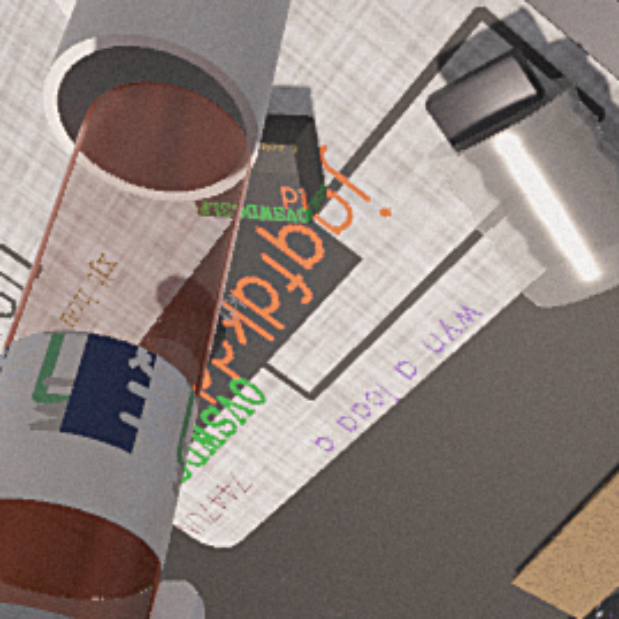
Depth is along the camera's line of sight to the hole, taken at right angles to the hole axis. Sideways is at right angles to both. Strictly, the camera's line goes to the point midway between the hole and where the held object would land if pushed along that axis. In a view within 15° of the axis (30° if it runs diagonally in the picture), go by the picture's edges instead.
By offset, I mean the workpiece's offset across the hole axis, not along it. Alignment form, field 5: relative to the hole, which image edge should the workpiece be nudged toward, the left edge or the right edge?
Left edge
